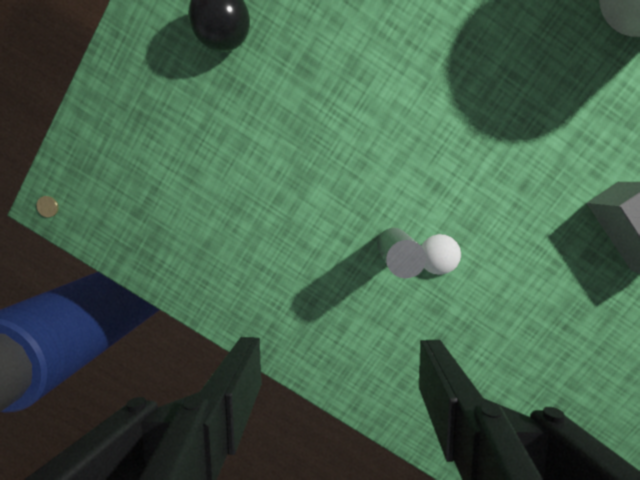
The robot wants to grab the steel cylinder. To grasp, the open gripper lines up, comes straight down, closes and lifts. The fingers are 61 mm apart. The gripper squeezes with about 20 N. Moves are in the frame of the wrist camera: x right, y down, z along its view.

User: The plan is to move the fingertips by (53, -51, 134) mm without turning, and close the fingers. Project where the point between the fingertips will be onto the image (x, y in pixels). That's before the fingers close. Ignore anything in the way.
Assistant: (400, 235)

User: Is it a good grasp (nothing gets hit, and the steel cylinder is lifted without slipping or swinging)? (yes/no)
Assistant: yes
